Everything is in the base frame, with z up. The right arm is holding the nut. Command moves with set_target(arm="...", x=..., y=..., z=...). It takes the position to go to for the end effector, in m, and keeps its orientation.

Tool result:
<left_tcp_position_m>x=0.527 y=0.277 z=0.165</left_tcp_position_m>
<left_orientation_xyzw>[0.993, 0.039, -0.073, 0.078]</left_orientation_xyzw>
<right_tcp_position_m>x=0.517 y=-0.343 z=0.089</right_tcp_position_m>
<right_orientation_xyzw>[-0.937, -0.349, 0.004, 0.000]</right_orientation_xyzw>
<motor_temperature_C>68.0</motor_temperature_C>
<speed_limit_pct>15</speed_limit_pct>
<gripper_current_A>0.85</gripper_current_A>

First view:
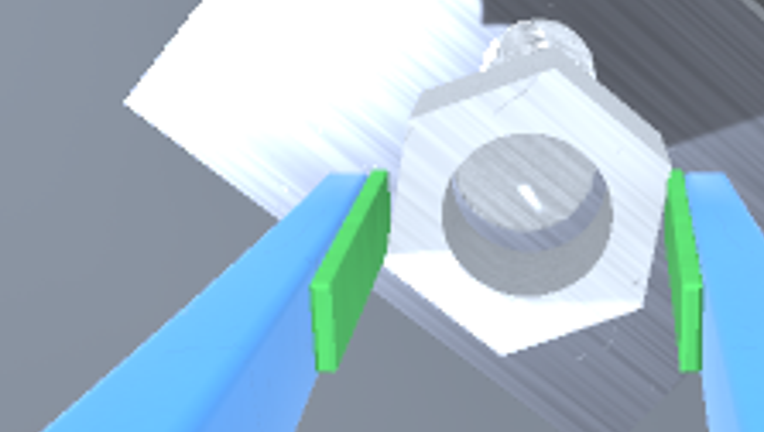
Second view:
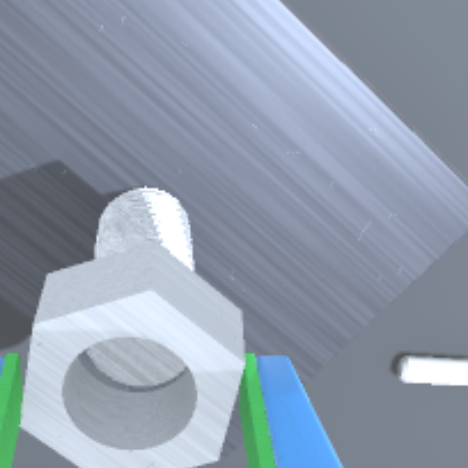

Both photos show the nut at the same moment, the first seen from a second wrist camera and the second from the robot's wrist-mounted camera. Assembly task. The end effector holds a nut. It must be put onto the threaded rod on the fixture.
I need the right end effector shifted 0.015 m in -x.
set_target(arm="right", x=0.502, y=-0.343, z=0.089)
